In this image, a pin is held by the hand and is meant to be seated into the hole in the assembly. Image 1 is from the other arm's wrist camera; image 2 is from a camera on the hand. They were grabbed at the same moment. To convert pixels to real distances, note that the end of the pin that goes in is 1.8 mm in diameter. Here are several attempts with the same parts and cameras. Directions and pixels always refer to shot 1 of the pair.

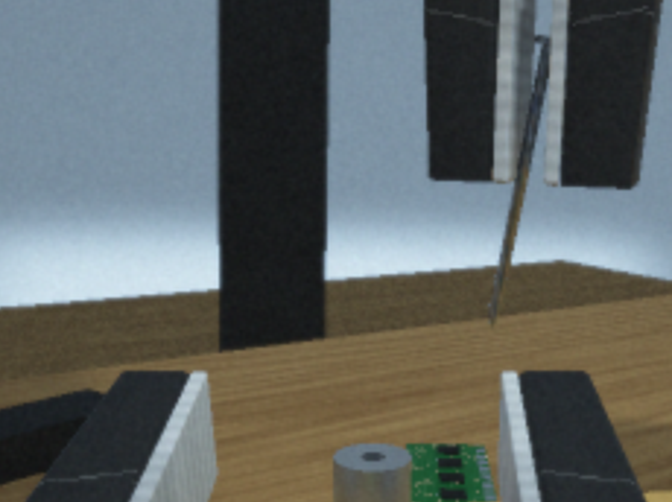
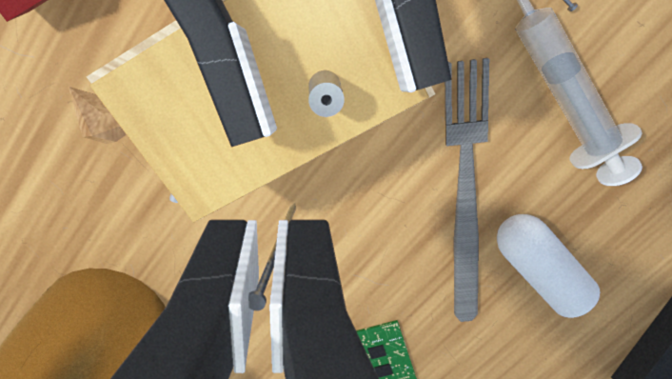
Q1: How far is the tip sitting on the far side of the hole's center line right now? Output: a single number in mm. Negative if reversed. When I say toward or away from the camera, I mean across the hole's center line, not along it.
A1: 22
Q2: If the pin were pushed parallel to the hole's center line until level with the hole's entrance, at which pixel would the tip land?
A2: (488, 407)
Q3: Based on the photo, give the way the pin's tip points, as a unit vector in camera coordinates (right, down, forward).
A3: [-0.18, 0.97, 0.19]

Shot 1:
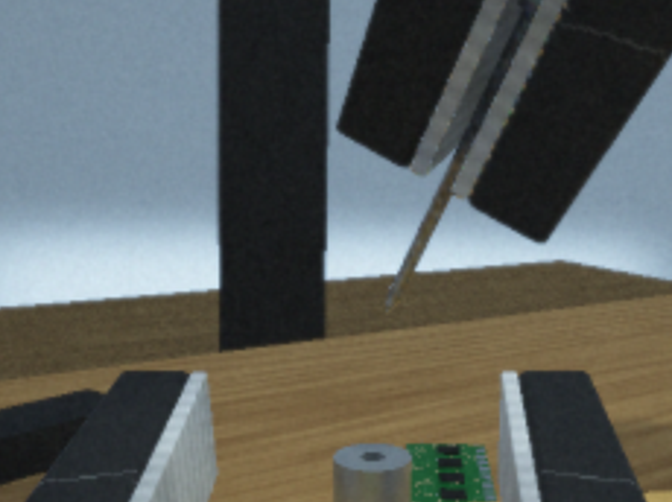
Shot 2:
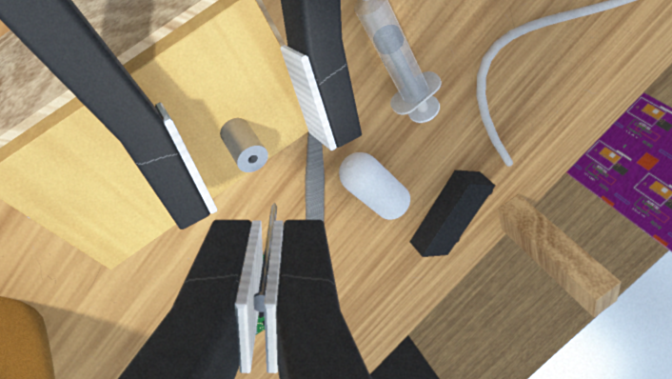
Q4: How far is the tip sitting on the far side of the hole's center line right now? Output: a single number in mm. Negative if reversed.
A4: 1
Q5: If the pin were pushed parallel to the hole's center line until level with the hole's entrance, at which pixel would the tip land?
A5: (382, 453)
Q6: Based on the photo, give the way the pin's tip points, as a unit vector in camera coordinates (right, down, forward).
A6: [-0.38, 0.78, 0.50]

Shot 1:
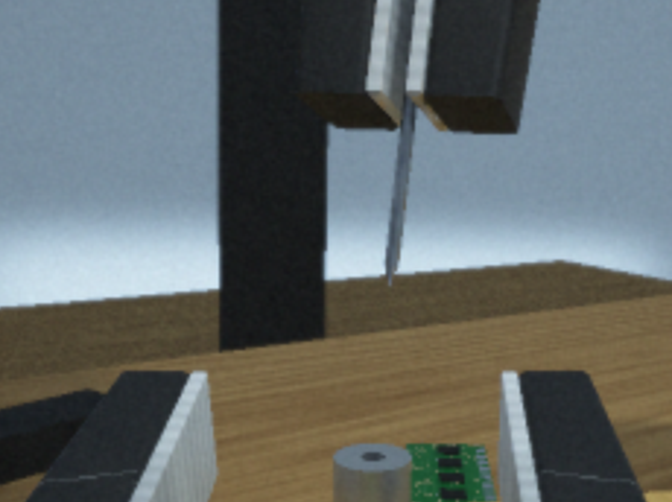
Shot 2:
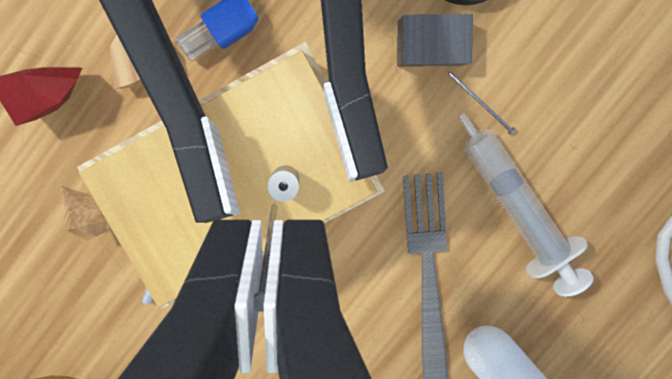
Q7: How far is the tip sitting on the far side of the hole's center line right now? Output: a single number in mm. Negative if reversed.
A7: 1
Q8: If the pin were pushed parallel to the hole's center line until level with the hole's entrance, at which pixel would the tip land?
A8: (385, 455)
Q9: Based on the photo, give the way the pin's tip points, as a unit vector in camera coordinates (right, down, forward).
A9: [-0.11, 0.99, -0.13]

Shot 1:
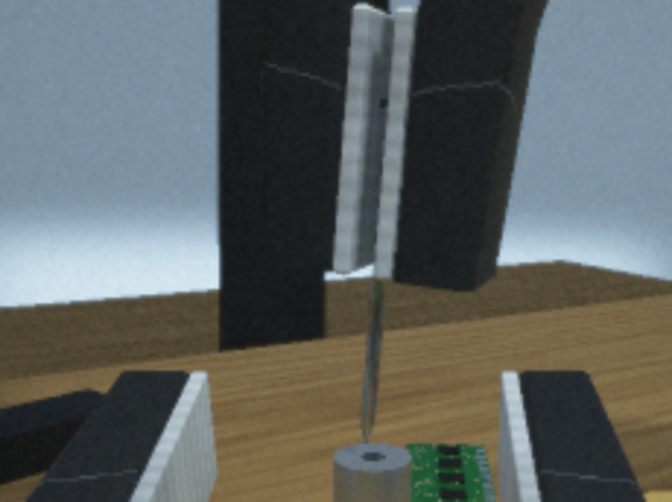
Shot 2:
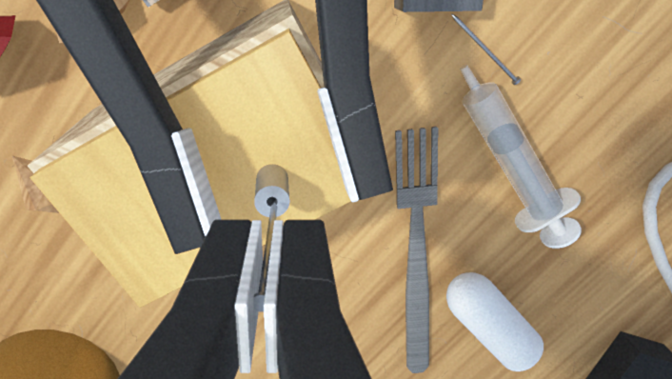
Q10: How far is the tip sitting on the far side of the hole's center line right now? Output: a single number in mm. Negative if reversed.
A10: 0
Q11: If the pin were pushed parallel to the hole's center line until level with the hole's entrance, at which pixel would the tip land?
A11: (365, 457)
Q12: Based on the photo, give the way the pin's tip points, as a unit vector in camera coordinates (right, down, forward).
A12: [-0.09, 0.98, 0.15]

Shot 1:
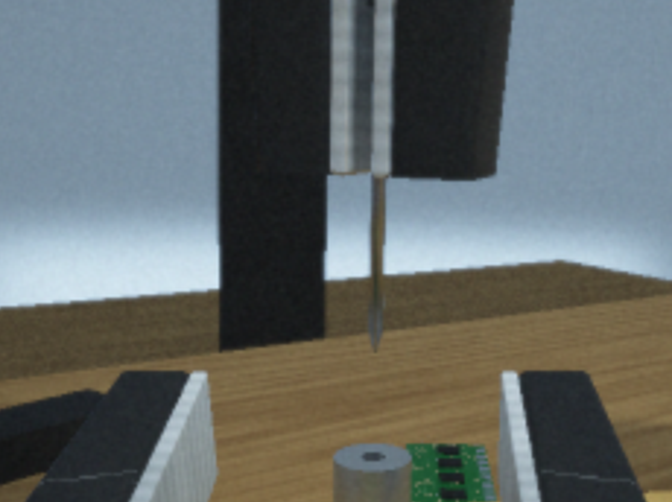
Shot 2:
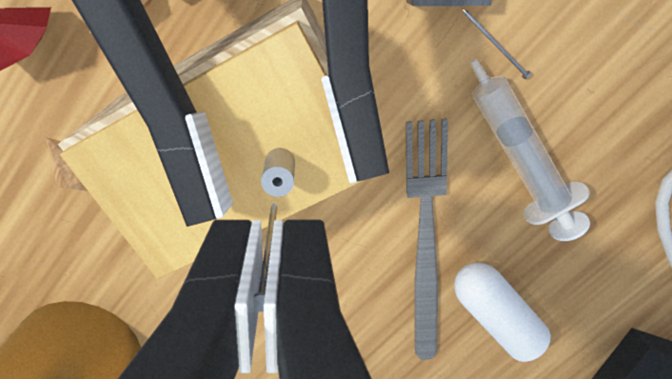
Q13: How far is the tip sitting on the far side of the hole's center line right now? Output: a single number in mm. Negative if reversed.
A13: 0
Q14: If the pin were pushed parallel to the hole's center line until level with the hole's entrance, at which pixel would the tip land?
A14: (372, 456)
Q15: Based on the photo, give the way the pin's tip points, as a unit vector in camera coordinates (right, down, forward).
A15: [-0.03, 0.99, 0.14]

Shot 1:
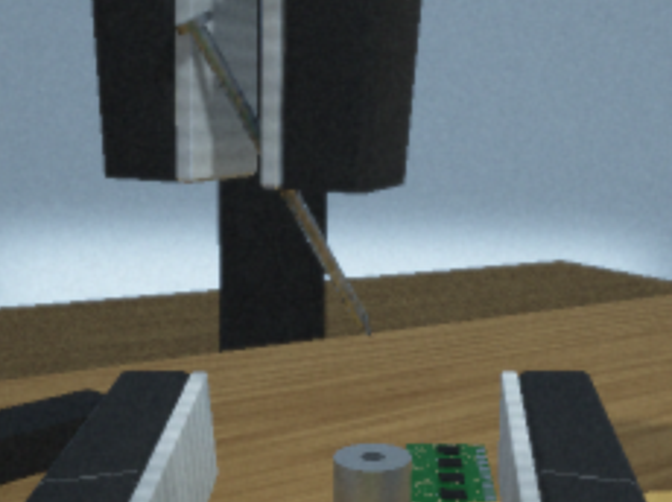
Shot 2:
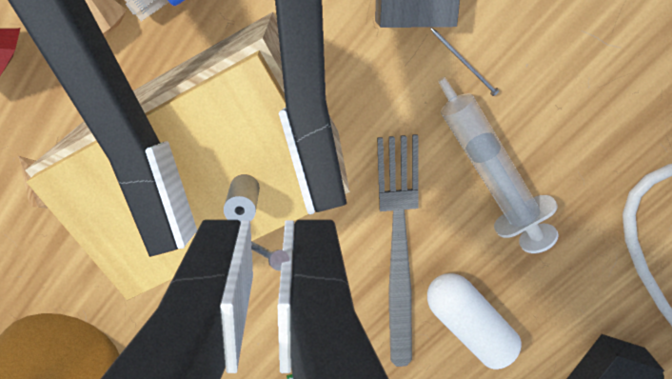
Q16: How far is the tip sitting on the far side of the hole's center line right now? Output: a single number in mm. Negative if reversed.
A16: -1
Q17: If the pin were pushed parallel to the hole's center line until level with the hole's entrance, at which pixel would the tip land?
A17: (368, 458)
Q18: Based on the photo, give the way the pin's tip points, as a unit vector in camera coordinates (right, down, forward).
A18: [0.41, 0.81, 0.42]
